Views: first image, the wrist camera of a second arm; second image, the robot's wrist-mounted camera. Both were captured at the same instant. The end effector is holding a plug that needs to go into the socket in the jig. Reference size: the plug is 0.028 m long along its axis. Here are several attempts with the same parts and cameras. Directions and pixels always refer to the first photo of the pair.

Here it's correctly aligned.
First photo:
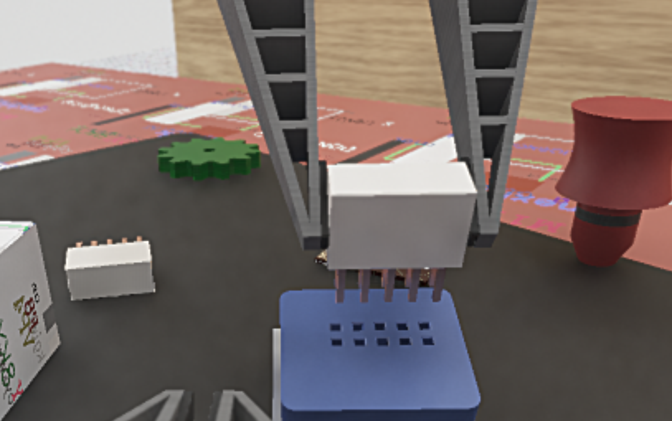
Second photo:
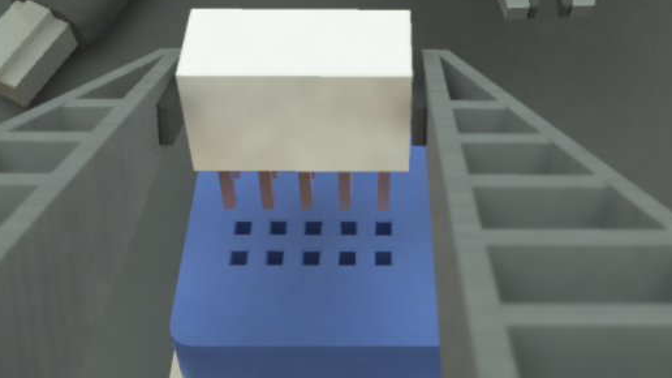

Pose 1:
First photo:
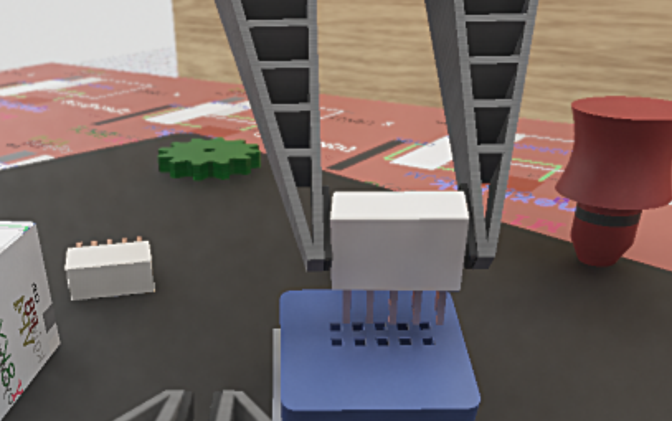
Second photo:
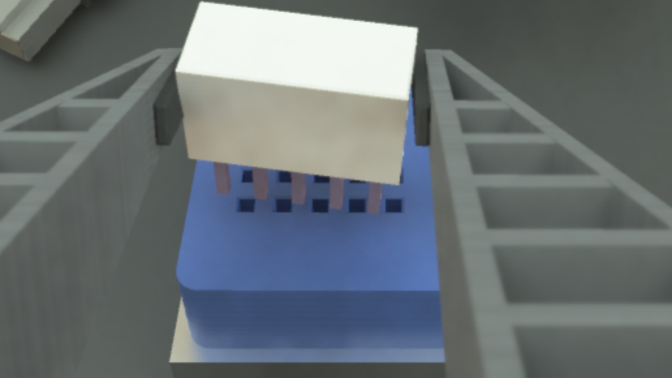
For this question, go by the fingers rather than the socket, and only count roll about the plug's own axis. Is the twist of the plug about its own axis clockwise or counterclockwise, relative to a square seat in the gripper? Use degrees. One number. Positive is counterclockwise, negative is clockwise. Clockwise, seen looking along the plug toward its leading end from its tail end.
-7
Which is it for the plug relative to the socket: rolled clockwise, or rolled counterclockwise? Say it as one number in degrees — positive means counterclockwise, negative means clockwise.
-6
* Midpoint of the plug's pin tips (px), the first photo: (392, 315)
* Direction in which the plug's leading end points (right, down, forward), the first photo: [0.07, 0.77, 0.64]

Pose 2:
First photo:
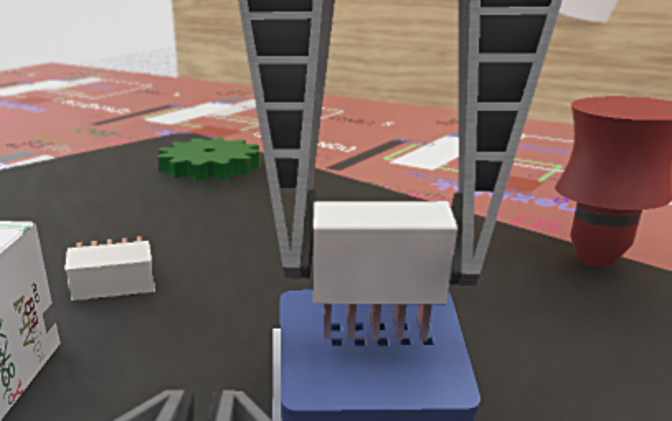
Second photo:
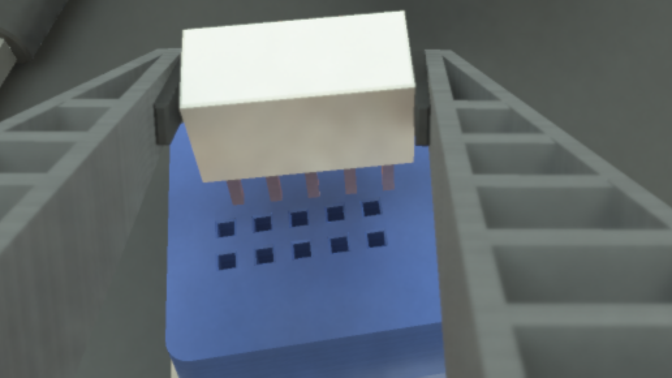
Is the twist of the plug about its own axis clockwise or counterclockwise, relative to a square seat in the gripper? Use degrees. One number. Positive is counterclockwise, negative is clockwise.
6
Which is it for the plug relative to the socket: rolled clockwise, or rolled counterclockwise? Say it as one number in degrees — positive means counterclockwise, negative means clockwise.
-3
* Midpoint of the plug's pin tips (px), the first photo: (374, 331)
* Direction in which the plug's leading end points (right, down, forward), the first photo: [0.03, 0.80, 0.60]

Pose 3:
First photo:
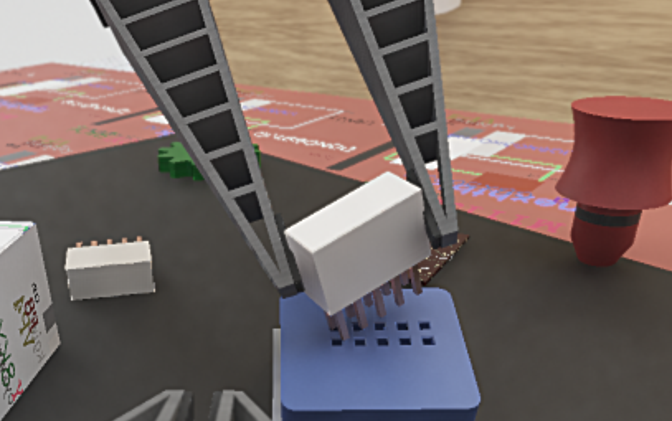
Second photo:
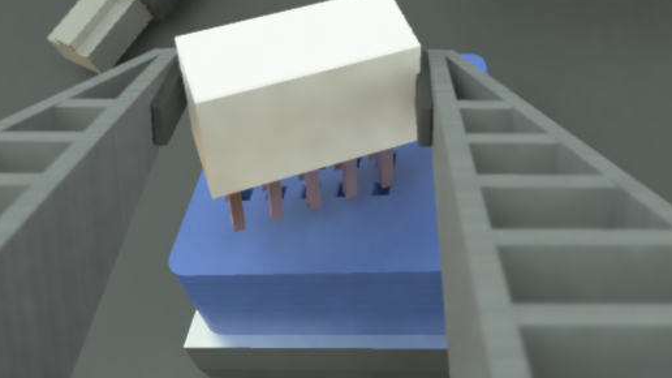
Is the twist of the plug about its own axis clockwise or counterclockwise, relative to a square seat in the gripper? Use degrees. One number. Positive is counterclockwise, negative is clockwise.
21
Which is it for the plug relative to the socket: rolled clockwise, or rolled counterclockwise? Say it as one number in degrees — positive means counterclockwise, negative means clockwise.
29
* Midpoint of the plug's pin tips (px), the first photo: (375, 309)
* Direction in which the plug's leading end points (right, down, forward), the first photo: [0.28, 0.69, 0.67]

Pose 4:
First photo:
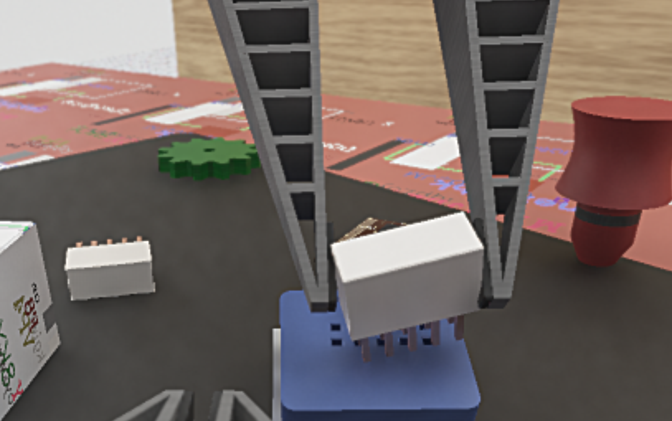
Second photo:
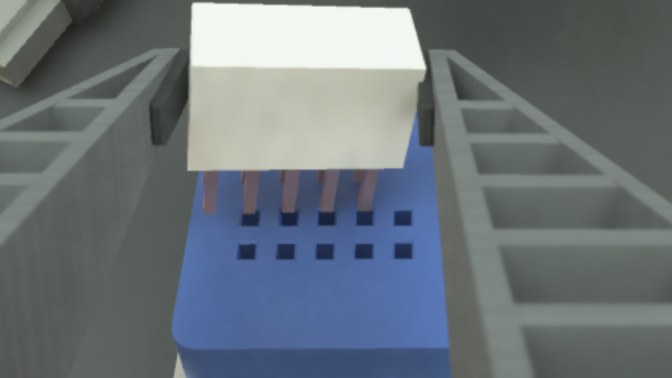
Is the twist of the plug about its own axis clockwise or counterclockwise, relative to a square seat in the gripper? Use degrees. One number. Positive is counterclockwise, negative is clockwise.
9
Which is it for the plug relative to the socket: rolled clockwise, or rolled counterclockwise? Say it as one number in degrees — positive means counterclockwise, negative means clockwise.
9
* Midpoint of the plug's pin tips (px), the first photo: (409, 340)
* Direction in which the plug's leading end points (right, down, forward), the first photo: [0.18, 0.63, 0.75]
